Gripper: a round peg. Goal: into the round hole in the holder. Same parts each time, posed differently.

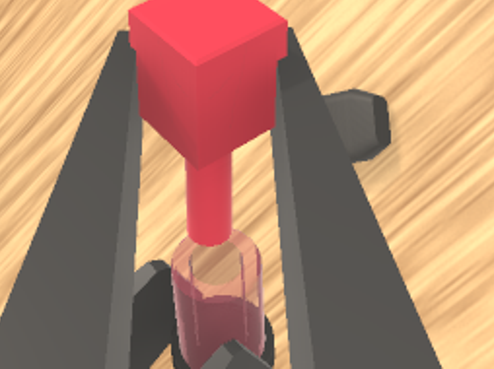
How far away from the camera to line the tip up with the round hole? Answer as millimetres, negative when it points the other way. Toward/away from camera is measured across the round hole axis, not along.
2.5
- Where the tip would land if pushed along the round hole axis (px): (213, 275)

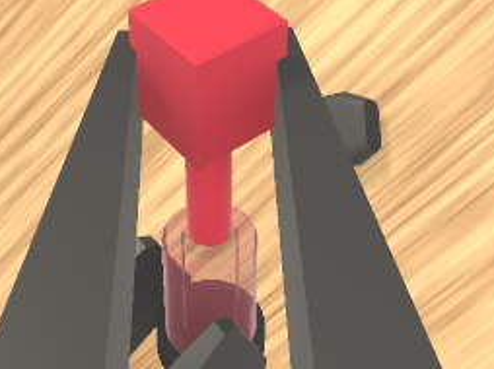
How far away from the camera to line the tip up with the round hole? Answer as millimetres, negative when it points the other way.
0.0
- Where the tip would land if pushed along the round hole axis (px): (209, 235)

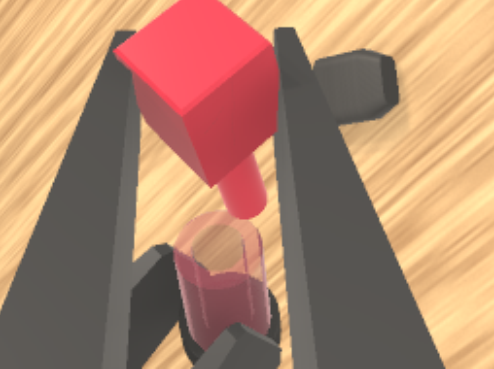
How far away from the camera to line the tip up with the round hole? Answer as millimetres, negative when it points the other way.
-0.9
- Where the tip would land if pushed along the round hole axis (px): (251, 237)

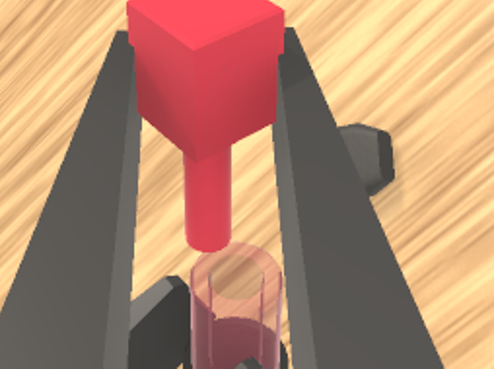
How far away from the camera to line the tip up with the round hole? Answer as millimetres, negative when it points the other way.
2.0
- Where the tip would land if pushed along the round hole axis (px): (208, 288)

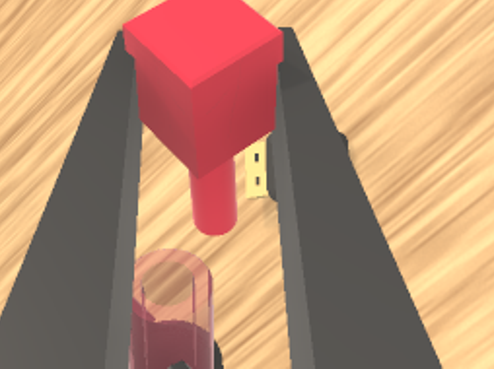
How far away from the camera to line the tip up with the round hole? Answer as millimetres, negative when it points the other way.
-0.2
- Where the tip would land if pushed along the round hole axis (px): (215, 280)
